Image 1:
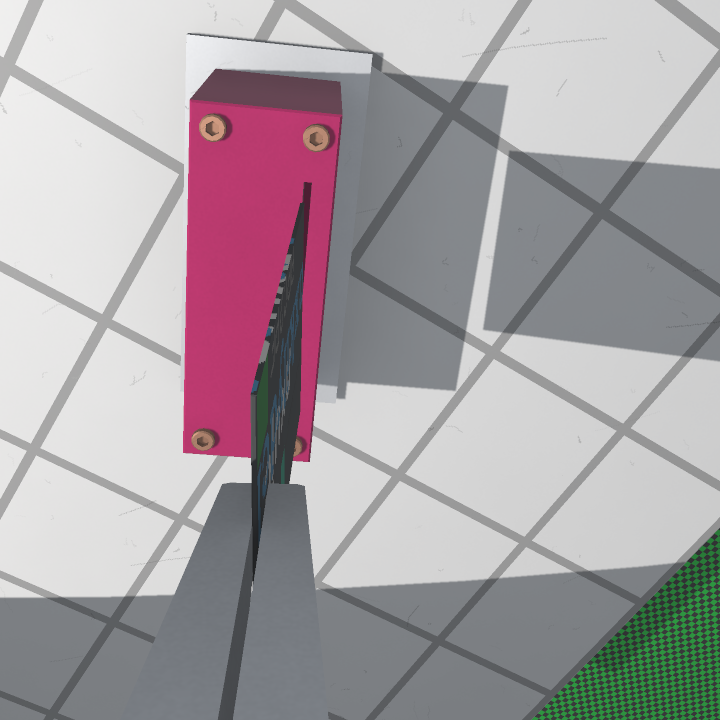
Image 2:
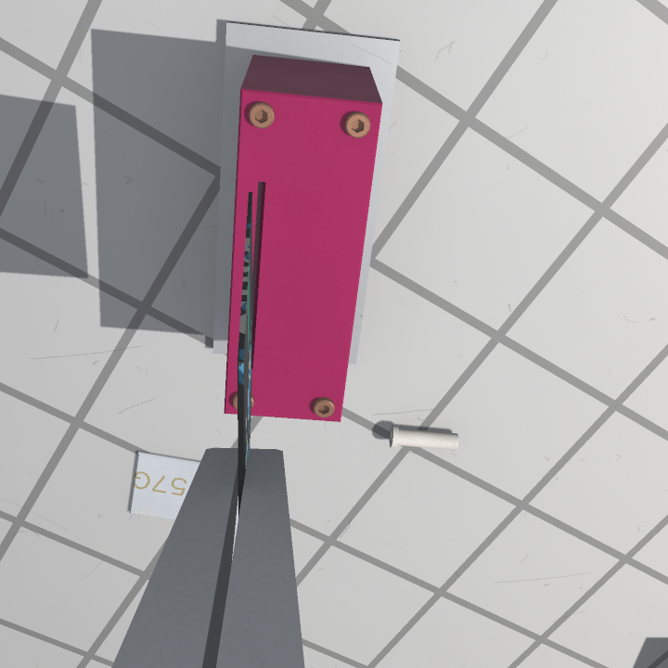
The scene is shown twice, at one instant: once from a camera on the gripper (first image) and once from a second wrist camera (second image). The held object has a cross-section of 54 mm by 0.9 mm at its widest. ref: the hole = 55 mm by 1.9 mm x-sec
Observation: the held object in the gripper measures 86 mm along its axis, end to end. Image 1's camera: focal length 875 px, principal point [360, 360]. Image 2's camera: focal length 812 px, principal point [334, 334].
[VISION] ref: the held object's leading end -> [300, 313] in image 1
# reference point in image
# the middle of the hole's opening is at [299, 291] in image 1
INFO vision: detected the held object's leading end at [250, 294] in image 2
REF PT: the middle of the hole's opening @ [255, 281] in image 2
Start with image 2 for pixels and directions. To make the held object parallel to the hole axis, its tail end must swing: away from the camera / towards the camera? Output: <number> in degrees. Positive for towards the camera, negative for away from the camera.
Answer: -1.9
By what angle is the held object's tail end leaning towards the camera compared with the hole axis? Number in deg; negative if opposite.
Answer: 1.9
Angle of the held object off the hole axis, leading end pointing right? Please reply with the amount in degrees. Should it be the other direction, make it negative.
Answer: -2.5
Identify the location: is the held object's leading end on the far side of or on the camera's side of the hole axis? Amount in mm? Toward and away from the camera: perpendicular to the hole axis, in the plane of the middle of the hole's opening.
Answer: 1.0 mm to the camera's side
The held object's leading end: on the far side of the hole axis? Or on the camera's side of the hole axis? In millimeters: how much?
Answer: 1.0 mm to the camera's side
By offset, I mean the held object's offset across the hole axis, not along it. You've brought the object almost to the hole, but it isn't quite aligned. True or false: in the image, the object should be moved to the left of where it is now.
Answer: False
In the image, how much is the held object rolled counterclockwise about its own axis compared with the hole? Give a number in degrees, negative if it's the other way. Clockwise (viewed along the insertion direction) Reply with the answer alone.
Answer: 3.3
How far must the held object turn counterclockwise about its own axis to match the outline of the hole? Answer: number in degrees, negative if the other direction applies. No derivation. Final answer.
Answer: -3.3
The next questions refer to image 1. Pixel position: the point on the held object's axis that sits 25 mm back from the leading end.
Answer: [291, 362]
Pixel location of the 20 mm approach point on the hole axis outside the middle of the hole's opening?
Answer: [296, 324]
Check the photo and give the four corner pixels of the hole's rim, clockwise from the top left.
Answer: [303, 183], [311, 184], [295, 388], [287, 387]
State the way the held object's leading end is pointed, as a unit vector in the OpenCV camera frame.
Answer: [0.02, -0.46, 0.89]
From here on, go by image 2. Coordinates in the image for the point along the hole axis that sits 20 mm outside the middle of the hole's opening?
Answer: [250, 314]
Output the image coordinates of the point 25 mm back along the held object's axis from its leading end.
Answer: [248, 338]
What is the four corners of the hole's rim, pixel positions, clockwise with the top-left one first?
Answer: [258, 183], [265, 183], [253, 367], [246, 367]
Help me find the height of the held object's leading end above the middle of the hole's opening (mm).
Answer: 10.9
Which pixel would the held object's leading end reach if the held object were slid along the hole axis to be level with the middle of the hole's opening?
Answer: [252, 277]
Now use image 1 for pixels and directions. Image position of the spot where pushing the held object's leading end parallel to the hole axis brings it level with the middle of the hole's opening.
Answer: [301, 295]
